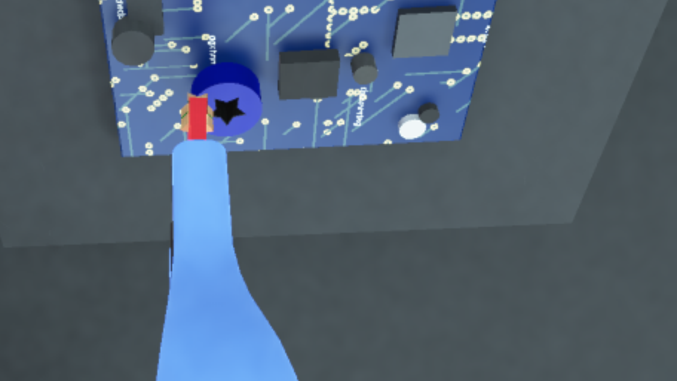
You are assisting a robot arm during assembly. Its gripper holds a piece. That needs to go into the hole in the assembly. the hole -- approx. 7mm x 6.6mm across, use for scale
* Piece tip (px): (197, 104)
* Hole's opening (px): (226, 110)
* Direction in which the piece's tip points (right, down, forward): [0.04, -0.59, 0.81]
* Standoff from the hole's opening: 3.0 mm
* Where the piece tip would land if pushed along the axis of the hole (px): (196, 94)
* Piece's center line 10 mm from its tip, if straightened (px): (198, 142)
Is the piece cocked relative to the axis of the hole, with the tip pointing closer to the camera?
No
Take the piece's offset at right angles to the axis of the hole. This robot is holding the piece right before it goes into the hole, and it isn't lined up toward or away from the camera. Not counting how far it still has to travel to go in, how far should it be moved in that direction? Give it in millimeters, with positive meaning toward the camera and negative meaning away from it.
-4.5 mm
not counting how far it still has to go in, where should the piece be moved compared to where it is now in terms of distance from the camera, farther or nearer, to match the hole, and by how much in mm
farther, 4.5 mm
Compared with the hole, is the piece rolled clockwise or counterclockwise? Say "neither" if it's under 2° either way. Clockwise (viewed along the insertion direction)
Clockwise
